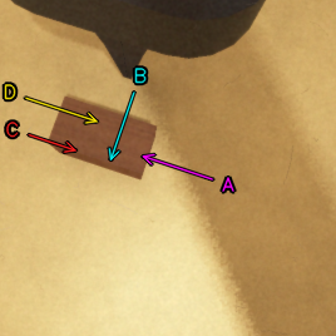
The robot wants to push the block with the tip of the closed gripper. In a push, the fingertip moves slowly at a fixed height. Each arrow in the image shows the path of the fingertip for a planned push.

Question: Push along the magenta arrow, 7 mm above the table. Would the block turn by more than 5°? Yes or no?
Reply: No
